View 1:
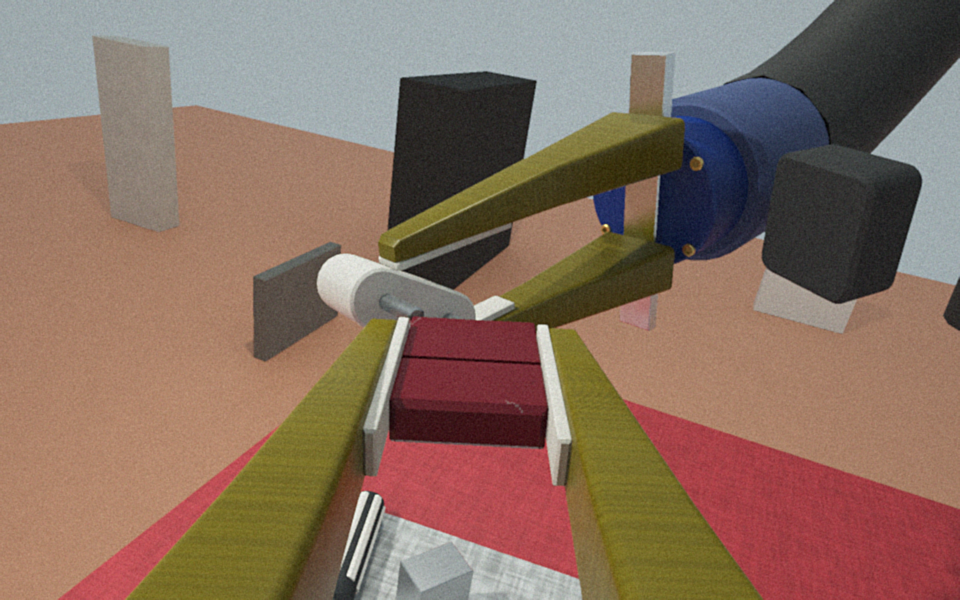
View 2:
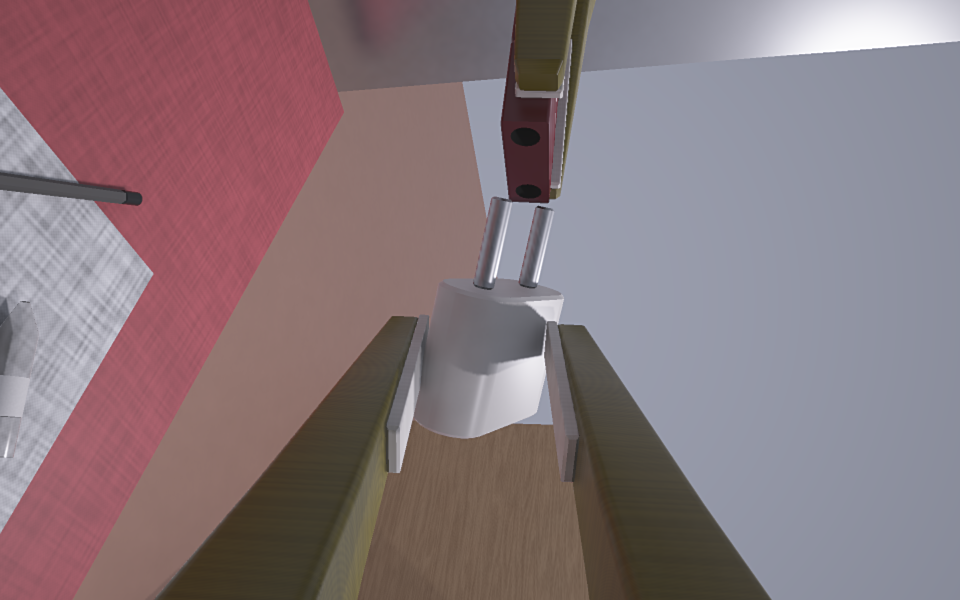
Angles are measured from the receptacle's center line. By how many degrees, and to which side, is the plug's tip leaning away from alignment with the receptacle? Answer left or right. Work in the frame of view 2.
6.7 degrees, right
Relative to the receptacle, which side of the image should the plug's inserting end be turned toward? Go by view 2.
Left
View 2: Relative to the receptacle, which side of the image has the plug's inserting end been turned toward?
Right
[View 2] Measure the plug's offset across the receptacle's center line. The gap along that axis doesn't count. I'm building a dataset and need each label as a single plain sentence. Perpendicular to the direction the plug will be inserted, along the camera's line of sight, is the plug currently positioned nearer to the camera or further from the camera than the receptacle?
It is positioned further from the camera.
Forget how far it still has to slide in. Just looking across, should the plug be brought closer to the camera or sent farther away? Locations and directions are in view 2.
closer
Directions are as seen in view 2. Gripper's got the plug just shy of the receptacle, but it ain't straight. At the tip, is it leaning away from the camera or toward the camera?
Toward
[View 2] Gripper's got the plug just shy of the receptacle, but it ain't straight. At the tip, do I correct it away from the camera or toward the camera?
Away
